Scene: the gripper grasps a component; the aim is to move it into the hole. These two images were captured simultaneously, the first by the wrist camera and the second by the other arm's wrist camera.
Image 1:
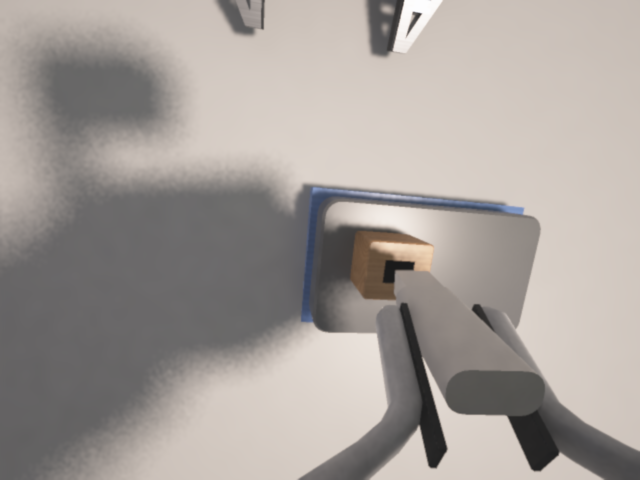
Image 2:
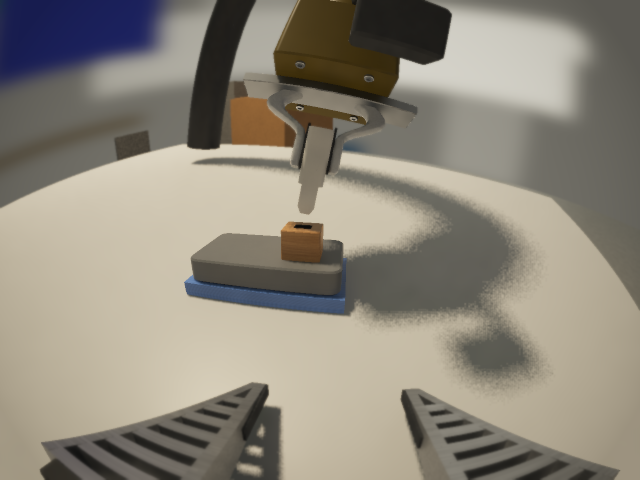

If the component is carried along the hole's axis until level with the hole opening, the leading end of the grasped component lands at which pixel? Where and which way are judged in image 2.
[304, 227]
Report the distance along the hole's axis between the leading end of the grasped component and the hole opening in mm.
7.5 mm
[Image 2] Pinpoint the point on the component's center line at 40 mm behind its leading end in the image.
[320, 135]
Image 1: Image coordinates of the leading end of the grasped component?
[407, 277]
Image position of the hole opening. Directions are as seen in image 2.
[303, 226]
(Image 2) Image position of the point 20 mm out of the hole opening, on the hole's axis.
[303, 188]
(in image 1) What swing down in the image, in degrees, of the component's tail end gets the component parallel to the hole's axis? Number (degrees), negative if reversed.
-0.6
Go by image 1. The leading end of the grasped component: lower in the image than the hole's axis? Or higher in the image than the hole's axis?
higher
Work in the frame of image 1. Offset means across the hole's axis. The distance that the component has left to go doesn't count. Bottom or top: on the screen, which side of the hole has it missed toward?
top
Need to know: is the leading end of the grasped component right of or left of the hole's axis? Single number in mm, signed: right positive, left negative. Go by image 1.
-0.8
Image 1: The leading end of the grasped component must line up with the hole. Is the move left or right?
right
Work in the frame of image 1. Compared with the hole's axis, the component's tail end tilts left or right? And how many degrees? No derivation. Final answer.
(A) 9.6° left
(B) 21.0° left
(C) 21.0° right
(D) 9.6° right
A
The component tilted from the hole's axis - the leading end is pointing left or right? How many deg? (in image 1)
right, 9.6°
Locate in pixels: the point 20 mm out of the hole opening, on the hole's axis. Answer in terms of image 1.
[433, 299]
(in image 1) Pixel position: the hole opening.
[398, 272]
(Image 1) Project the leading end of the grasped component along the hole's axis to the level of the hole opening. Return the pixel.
[396, 268]
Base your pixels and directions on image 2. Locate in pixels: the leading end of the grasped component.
[304, 213]
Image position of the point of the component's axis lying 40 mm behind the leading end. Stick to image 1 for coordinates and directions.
[481, 376]
